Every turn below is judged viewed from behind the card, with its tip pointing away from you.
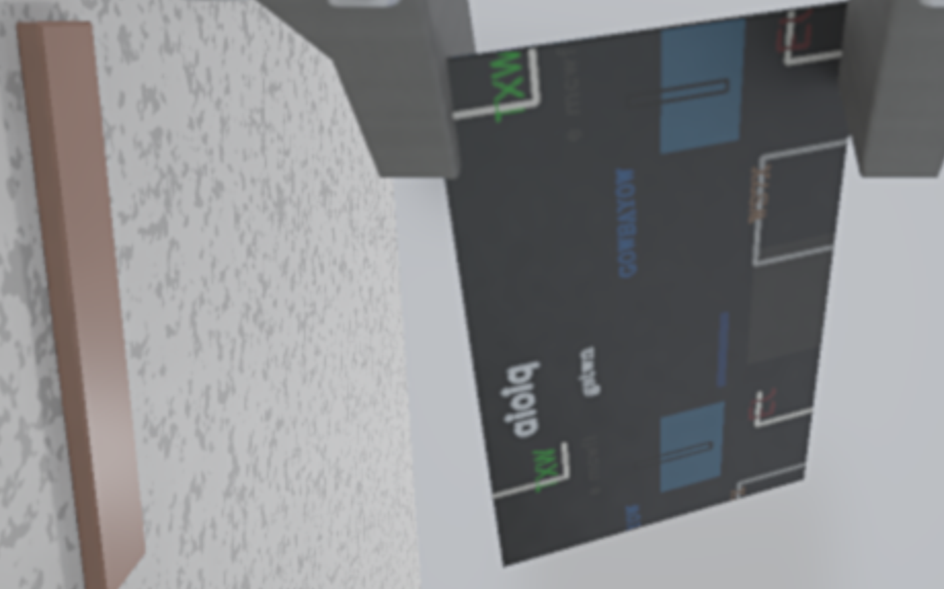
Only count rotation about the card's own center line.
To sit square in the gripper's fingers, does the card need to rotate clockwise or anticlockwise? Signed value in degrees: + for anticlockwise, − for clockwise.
-21

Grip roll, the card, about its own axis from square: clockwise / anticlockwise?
anticlockwise
